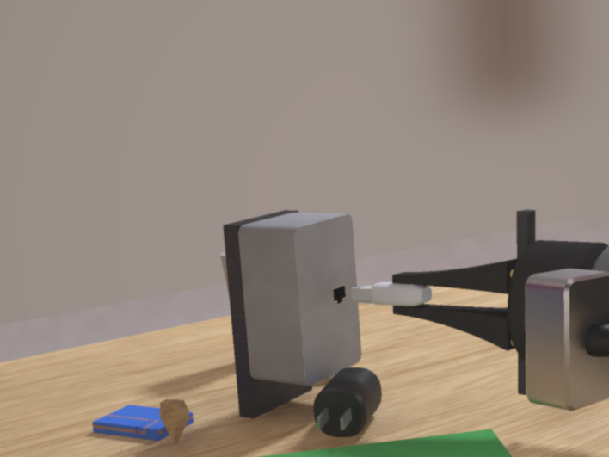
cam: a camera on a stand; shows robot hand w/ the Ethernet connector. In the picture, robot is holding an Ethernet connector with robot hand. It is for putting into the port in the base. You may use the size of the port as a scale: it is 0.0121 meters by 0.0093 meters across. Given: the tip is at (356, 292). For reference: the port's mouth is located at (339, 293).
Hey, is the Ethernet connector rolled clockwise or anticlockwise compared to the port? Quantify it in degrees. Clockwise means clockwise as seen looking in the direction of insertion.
5° clockwise

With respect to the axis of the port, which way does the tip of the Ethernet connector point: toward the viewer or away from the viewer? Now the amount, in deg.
0°

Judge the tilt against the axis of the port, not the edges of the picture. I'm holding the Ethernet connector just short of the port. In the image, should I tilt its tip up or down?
Up

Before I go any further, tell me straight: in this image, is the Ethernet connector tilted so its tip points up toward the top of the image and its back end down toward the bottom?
No
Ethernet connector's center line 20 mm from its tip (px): (386, 293)
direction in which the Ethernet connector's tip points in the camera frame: [-0.85, 0.01, 0.52]

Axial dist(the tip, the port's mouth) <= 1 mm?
no
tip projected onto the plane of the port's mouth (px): (339, 291)
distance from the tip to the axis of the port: 1 mm
